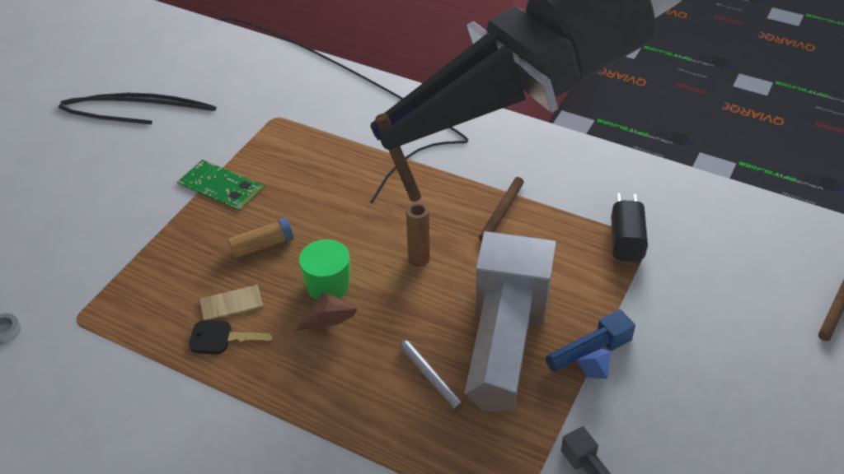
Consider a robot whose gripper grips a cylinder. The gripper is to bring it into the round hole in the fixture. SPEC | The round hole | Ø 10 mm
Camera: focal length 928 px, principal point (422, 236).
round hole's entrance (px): (417, 209)
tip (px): (415, 197)
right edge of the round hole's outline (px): (424, 209)
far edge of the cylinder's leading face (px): (415, 193)
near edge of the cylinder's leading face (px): (415, 201)
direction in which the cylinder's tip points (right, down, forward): [0.31, 0.70, 0.64]
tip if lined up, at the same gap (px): (417, 197)
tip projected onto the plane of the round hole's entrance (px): (416, 210)

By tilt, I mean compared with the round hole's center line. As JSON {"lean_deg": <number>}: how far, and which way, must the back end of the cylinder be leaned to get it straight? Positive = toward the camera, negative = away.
{"lean_deg": 4}

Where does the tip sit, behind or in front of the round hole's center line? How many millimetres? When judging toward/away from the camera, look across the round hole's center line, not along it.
0 mm

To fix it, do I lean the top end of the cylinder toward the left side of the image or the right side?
Right side

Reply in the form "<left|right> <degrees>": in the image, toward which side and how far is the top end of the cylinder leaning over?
left 17
